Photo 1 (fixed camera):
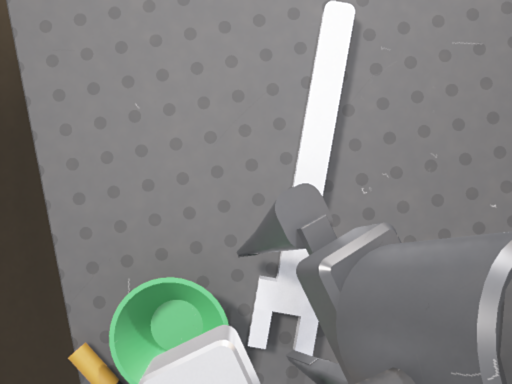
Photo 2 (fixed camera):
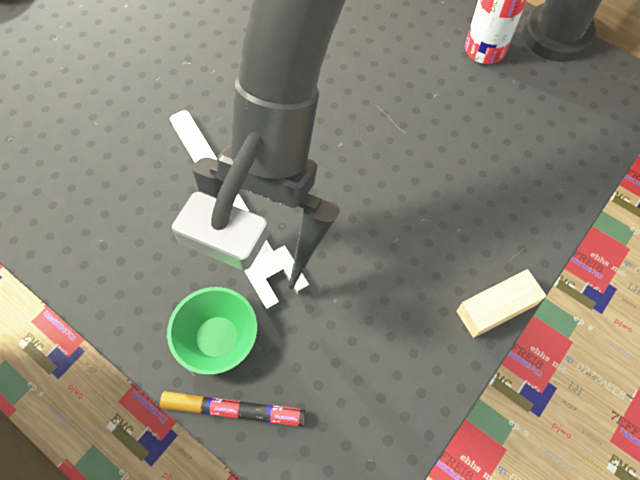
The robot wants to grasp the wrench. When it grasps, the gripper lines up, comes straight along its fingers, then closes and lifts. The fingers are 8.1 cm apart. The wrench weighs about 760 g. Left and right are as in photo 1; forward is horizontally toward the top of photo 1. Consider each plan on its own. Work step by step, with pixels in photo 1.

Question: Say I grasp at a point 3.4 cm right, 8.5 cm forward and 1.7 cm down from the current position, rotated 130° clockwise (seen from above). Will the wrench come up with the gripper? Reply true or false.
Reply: Open fingertips: [258, 178] and [357, 203]
Their height above the table: 0.8 cm
Way in: clear.
The fingers overlap it by 0.8 cm from their tips.
Width at the pads: 2.3 cm
Once gripped, the pads press on it about 5° from head-on.
Weight: about 760 g
Center of mass: [306, 193]
The pads can hold that.
Answer: true

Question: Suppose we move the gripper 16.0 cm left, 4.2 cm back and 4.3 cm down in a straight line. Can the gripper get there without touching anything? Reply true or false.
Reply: Path of the gripper's tip: [265, 303] to [77, 339]
Height above the table: 2.5 cm to -1.8 cm
After 6.3 cm, a finger hits the bowl at [217, 373].
Answer: false

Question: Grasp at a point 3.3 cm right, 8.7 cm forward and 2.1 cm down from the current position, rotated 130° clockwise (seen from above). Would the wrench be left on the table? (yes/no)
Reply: Open fingertips: [257, 176] and [354, 201]
Their height above the table: 0.3 cm
Way in: clear.
The fingers overlap it by 1.3 cm from their tips.
Width at the pads: 2.3 cm
Once gripped, the pads press on it about 5° from head-on.
Weight: about 760 g
Center of mass: [306, 193]
The pads can hold that.
Answer: no
